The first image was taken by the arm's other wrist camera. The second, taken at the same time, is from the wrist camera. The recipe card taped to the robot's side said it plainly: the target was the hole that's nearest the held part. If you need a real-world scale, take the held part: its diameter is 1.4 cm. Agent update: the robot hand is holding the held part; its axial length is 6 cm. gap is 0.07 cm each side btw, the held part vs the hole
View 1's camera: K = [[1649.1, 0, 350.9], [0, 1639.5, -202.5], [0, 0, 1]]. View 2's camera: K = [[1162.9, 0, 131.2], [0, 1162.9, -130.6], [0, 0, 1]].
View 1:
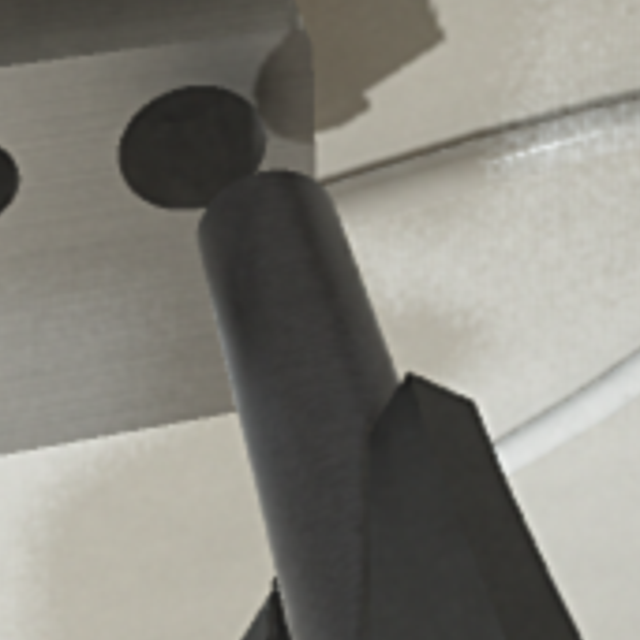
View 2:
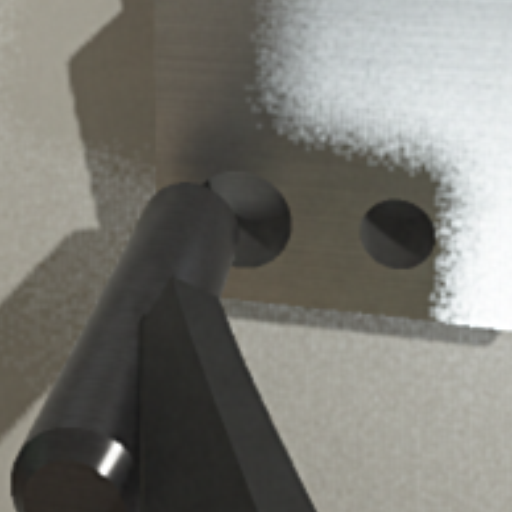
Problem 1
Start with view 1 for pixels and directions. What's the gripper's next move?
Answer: Shift the held part 5.0 mm left and 4.0 mm towards the camera. Then guide it straight in.
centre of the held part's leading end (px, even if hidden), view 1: [264, 217]
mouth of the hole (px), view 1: [193, 149]
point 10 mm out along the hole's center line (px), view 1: [208, 208]
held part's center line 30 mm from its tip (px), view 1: [331, 439]
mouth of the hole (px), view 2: [240, 220]
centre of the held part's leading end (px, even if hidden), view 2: [192, 223]
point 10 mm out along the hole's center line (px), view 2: [230, 251]
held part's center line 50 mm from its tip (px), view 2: [101, 443]
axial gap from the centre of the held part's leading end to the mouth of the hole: 8.8 mm
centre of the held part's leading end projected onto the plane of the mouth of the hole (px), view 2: [203, 197]
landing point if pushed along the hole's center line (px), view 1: [248, 165]
